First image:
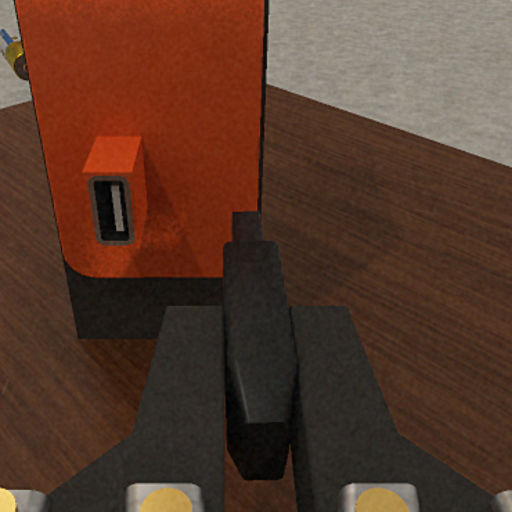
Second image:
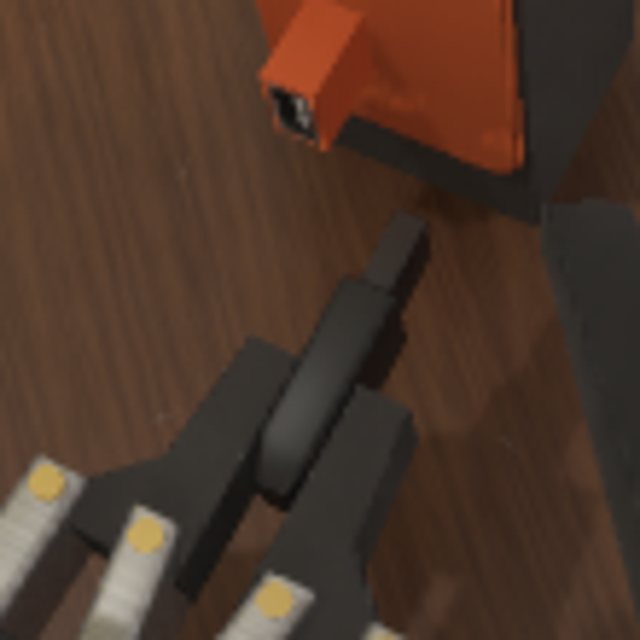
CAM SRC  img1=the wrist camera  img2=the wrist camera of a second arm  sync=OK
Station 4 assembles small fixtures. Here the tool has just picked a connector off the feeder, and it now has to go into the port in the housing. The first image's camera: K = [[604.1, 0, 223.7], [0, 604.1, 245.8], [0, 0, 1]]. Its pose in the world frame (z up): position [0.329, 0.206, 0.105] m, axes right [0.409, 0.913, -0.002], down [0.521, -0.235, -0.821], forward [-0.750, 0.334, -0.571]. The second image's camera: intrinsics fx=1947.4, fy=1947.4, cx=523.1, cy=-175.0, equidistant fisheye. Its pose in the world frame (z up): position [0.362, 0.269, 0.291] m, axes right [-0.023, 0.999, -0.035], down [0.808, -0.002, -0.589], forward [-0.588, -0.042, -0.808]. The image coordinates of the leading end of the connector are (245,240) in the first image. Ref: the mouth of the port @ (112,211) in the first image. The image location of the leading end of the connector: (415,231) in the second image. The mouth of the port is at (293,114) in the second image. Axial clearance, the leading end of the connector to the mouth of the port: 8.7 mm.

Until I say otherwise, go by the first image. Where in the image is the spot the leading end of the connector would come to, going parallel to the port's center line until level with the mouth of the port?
(243,213)
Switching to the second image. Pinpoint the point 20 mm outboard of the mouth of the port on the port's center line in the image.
(224,229)
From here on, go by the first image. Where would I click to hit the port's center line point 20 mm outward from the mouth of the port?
(92,279)
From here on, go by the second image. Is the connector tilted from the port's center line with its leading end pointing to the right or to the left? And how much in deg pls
1.3 degrees left
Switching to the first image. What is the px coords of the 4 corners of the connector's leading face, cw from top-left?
(232,210), (259,210), (257,268), (231,269)
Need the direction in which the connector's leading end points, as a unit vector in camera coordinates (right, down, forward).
[-0.02, -0.57, 0.82]
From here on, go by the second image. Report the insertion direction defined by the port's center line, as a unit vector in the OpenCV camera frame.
[0.43, -0.74, 0.52]
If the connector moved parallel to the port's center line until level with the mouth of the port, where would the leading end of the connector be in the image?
(444,179)
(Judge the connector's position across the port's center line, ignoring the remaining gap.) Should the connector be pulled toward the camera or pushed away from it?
pushed
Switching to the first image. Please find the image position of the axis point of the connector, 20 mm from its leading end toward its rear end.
(252,320)
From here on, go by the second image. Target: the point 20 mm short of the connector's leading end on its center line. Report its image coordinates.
(350,356)
